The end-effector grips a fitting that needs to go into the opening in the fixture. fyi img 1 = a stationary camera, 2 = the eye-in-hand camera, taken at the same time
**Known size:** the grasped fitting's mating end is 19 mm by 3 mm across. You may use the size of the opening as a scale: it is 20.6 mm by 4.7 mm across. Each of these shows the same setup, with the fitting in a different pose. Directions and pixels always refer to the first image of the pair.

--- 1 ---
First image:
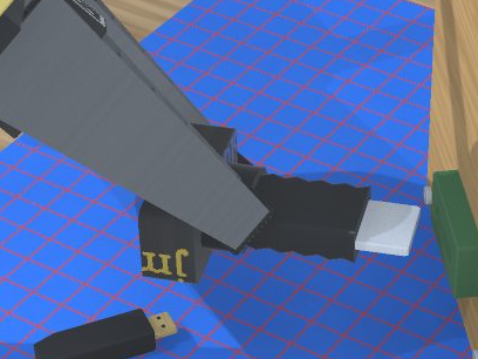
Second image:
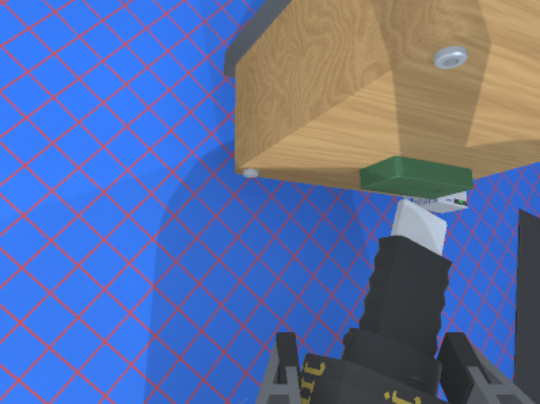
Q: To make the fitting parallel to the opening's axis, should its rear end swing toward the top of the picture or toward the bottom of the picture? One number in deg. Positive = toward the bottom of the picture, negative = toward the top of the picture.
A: 13

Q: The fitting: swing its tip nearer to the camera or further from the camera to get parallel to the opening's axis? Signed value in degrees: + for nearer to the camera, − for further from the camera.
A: -16

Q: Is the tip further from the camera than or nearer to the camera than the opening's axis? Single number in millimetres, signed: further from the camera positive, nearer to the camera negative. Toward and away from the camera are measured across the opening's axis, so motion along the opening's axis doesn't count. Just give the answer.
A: -1.2

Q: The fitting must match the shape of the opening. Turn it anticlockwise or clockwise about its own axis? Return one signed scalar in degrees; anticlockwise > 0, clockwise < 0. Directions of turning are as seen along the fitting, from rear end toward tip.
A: -1

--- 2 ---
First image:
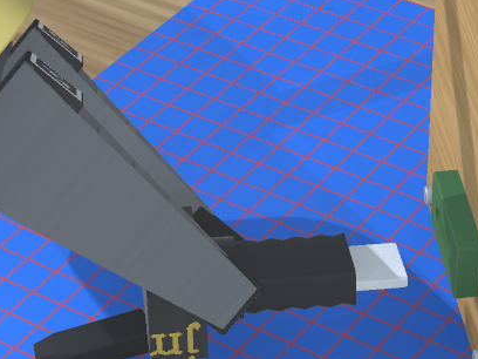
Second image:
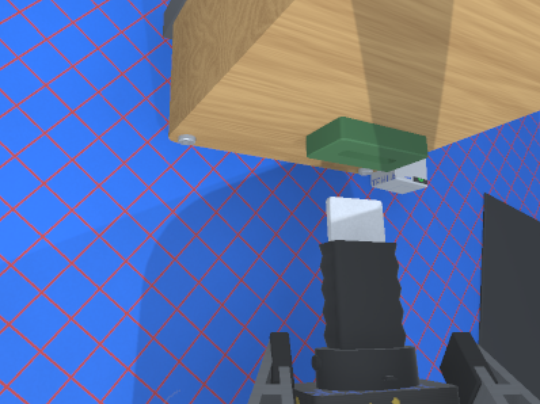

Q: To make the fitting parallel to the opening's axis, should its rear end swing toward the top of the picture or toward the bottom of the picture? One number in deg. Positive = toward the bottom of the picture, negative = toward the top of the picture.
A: 1

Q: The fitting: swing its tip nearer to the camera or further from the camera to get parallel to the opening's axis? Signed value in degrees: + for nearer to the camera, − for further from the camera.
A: 1

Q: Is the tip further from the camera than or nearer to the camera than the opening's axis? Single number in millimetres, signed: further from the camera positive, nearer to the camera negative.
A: 4.6

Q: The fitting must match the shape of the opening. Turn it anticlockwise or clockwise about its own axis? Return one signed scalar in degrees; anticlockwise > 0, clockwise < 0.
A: -9
